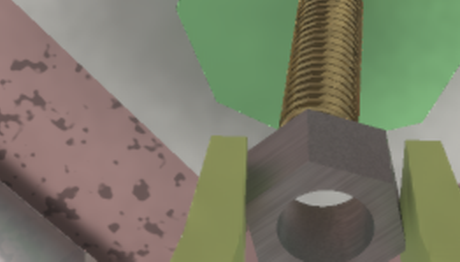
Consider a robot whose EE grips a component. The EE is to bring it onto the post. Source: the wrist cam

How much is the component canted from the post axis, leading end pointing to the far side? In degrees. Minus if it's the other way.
-2
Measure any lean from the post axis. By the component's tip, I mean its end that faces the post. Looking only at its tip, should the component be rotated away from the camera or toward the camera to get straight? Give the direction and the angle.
Away from the camera, 2°
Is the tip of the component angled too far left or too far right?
Too far left
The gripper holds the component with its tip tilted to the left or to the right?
The tip is tilted to the left.
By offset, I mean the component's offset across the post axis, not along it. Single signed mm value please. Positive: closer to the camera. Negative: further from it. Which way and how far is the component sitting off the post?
1.0
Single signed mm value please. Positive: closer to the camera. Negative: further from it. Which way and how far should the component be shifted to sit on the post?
-1.0
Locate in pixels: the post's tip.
(317, 142)
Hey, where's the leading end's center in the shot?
(322, 171)
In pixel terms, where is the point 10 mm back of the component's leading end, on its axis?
(325, 227)
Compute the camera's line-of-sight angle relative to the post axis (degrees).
38
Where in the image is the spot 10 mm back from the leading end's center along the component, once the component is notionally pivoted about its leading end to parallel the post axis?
(318, 224)
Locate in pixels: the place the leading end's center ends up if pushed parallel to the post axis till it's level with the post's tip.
(325, 137)
